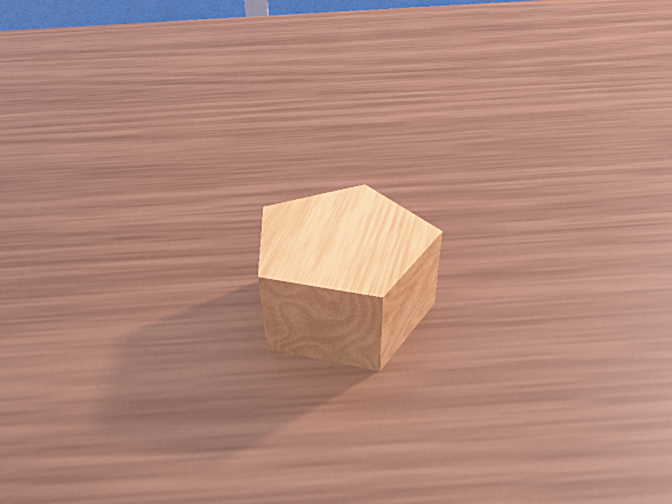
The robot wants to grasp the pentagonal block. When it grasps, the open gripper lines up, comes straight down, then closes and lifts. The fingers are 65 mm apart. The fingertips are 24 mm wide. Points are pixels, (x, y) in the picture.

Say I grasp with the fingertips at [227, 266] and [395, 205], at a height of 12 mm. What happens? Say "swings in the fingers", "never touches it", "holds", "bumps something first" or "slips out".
holds
